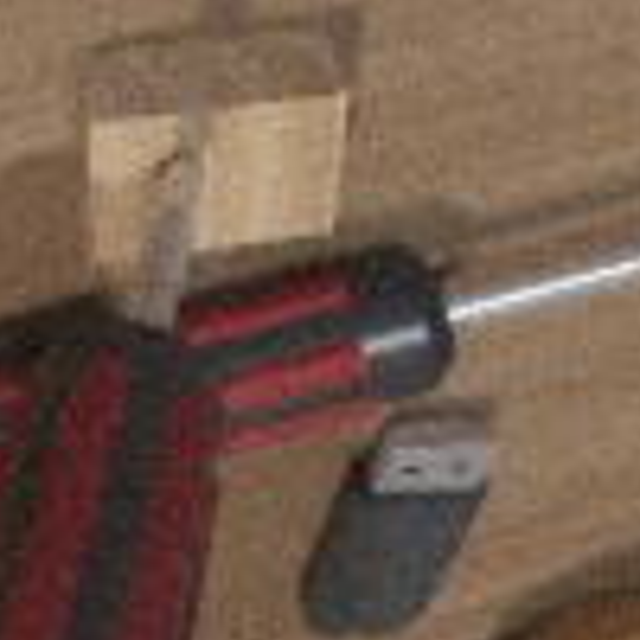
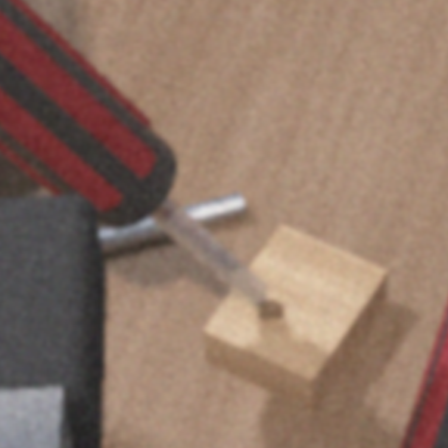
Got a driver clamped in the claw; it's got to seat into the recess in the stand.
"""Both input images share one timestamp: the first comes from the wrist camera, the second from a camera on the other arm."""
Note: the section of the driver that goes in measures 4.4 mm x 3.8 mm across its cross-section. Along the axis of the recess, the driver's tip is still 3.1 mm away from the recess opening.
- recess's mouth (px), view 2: [271, 311]
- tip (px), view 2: [257, 293]
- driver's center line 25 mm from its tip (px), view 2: [178, 224]
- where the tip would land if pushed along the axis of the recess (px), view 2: [258, 305]
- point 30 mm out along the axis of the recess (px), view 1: [246, 415]
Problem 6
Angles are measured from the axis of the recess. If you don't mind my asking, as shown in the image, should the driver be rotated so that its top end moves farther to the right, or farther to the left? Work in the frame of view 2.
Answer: Its top end should move 26° farther to the right.
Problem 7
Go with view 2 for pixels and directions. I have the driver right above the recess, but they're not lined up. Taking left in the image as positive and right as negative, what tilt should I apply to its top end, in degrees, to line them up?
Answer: -26°
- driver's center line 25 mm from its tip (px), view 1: [150, 312]
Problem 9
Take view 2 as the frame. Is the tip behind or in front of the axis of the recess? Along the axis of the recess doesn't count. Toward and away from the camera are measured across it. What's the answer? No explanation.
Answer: behind
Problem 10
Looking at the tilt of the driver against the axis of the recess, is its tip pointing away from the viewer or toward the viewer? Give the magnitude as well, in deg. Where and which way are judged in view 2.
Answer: 5 degrees away
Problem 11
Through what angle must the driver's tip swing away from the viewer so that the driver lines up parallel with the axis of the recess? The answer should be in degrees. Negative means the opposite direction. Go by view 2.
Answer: -5
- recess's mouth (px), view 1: [178, 169]
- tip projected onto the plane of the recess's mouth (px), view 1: [179, 151]
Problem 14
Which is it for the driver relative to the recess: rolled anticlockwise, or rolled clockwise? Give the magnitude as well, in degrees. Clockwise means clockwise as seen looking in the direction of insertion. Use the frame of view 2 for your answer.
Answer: Can't tell exactly from this view: somewhere between 18 degrees clockwise and 16 degrees anticlockwise. A closer look or another angle would help.
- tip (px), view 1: [185, 174]
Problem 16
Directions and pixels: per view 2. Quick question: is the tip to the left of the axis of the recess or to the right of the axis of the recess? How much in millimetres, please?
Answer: 2 mm left
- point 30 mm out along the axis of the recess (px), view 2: [263, 195]
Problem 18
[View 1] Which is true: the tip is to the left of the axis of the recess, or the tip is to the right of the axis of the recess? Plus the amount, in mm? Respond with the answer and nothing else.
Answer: 1 mm right
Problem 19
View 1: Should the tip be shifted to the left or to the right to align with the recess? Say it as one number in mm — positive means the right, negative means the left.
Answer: -1
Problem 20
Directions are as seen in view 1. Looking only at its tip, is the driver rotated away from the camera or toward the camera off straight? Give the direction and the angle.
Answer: Away from the camera, 23°
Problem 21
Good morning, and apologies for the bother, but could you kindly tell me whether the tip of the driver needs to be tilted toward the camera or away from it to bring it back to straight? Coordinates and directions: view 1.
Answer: Toward
